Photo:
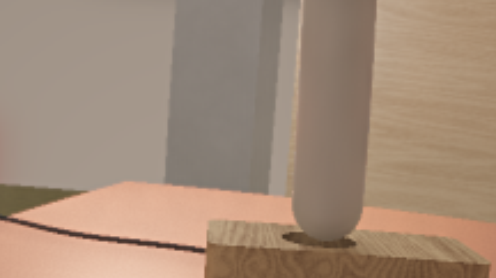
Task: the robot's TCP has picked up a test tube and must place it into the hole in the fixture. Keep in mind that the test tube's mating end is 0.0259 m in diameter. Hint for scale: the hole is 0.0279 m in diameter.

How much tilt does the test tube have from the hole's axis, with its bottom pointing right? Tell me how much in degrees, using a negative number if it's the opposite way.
+1.4
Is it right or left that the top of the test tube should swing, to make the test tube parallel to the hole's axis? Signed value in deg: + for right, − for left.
+1.4
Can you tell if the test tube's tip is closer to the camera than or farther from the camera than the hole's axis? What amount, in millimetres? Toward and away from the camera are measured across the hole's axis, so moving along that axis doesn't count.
Hard to tell from this view: probably between 16.0 mm closer and 3.0 mm farther. I'd look again from closer, or from another side.
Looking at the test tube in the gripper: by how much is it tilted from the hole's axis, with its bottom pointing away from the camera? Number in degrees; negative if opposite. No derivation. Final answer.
+1.0
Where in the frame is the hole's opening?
[319, 239]
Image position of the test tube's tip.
[324, 239]
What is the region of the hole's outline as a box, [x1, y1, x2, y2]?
[281, 231, 357, 248]
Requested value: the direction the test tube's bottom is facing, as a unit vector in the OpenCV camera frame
[-0.04, 0.95, 0.30]
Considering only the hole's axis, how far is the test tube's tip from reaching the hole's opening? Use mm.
0.2 mm
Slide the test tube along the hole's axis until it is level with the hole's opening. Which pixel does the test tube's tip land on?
[324, 240]
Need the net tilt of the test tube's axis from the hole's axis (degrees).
1.8°
